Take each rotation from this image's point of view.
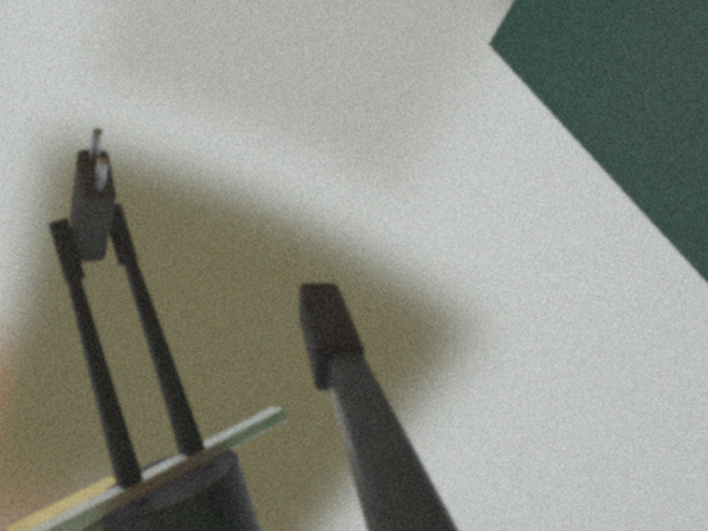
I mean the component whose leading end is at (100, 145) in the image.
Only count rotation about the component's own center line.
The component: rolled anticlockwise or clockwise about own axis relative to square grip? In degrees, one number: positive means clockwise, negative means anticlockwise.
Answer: 18
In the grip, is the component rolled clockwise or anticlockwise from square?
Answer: Clockwise
